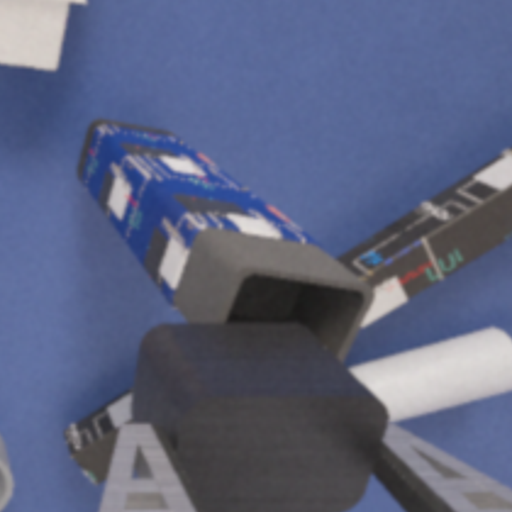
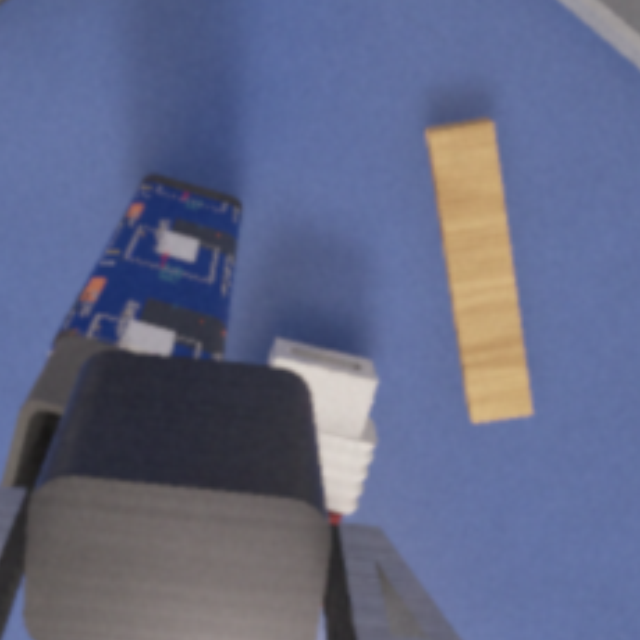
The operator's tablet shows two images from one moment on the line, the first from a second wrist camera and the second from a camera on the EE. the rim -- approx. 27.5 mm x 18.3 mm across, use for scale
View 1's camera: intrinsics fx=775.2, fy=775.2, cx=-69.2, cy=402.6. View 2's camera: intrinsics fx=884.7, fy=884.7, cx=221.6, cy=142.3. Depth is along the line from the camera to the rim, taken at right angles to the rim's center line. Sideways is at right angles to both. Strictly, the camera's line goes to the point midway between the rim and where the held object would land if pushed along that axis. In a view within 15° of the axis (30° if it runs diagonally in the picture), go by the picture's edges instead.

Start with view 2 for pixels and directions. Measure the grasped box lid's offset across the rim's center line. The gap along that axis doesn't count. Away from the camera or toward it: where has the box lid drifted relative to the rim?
Toward it

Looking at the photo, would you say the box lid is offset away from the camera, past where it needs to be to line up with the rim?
No

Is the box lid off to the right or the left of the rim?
It's off to the right.

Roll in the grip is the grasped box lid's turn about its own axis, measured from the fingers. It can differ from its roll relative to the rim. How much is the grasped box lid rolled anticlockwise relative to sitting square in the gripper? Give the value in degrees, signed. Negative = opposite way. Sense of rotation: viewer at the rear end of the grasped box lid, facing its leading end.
0

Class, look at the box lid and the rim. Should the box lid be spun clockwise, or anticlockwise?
clockwise

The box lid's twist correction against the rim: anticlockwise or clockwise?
The twist correction is clockwise.

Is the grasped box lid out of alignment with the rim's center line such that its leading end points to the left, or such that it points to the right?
Left

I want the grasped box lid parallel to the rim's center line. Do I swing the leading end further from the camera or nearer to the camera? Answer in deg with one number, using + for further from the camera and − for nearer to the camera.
2
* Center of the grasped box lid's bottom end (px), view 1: (218, 377)
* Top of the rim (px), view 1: (289, 321)
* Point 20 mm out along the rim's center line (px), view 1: (341, 374)
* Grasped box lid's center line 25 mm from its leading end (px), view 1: (268, 448)
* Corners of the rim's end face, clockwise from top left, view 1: (239, 264), (380, 287), (336, 374), (202, 354)
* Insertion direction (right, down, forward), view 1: [-0.03, -0.52, 0.86]
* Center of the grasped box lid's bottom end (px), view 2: (191, 431)
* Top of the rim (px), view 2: (101, 478)
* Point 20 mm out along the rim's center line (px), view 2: (69, 574)
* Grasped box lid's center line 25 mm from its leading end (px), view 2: (176, 559)
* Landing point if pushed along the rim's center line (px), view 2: (192, 423)
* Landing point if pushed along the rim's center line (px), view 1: (214, 371)
